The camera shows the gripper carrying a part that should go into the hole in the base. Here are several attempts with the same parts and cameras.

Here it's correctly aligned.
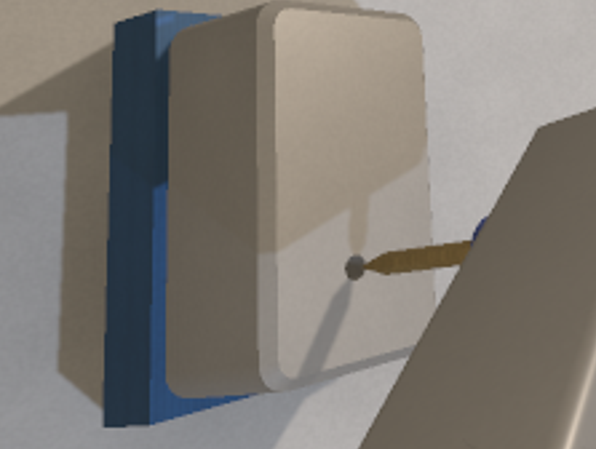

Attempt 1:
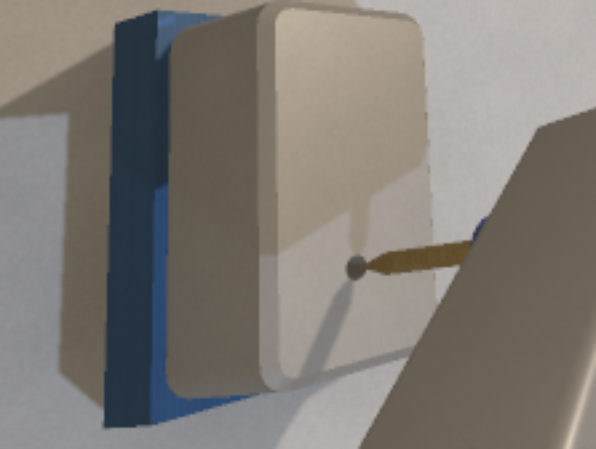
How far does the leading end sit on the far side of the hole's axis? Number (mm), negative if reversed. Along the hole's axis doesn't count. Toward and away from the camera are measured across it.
0.0
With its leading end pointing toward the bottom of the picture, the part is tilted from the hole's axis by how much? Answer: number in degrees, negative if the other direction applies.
0
